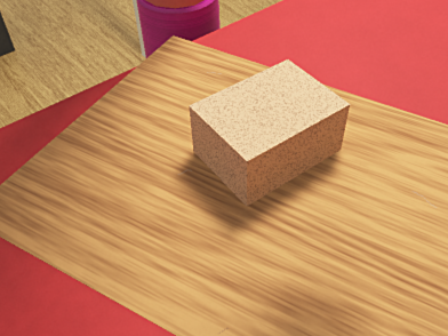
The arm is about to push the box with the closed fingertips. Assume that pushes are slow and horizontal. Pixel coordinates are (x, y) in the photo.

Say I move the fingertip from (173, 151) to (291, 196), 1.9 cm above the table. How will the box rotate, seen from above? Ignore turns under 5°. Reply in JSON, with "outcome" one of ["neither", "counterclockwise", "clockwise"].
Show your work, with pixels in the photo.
In the photo, it goes mostly right.
The center of mass is at (268, 128). Projected to the push's height, it's at (268, 133).
The push's line passes below the center of mass.
Pushing right, below the center of mass, turns it counterclockwise.
Answer: {"outcome": "counterclockwise"}
